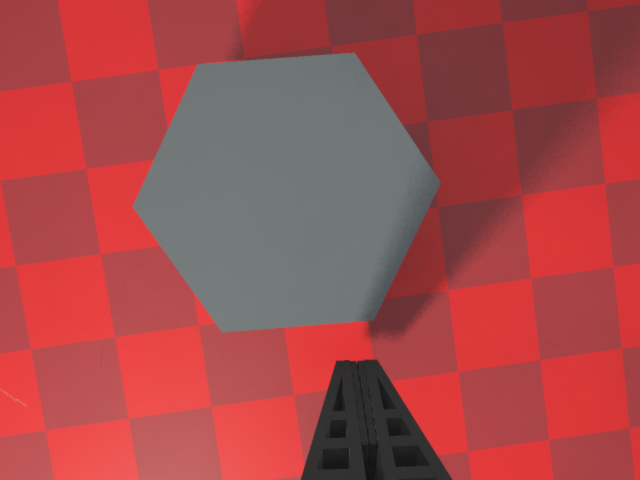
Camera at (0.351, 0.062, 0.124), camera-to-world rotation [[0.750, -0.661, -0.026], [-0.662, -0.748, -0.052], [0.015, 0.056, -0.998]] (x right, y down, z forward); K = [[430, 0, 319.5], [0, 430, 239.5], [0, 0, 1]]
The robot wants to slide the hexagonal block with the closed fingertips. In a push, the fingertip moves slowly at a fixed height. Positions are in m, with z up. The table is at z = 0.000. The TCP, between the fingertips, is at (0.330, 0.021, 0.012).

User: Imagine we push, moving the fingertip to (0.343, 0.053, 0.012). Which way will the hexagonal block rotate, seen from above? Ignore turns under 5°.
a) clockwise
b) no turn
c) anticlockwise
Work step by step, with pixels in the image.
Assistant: The push goes from (356, 385) to (314, 261).
In the image, it goes mostly up.
The center of mass is at (291, 197).
The push's line passes through the center of mass.
Pushing up, through the center of mass, slides it with almost no turn.
Answer: b
